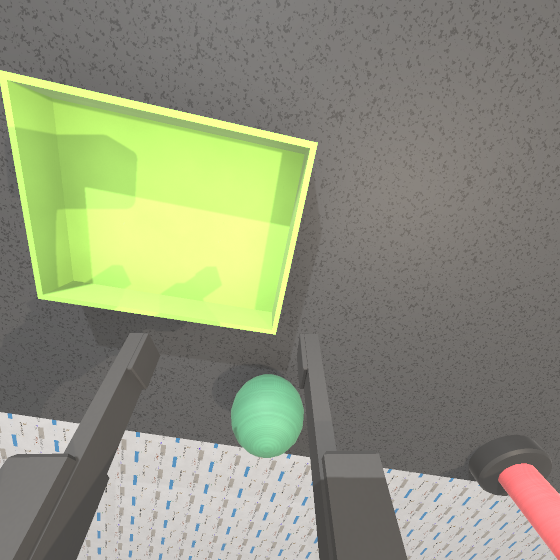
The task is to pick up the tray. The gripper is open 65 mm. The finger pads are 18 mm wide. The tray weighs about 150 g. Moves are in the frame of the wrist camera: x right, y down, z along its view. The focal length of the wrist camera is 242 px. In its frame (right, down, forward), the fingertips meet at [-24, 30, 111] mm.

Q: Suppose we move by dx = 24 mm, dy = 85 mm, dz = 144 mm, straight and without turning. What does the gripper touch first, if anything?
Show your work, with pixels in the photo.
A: Path of the gripper's tip: [227, 344] to [280, 389]
Height above the table: 115 mm to 12 mm
After 134 mm, a finger hits the ball at [238, 406].
Answer: The ball

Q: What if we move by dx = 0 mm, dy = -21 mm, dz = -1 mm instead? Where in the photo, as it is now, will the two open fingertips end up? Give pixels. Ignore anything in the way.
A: [154, 297] and [299, 299]

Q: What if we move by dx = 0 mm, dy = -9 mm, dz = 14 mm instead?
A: [168, 320] and [296, 321]
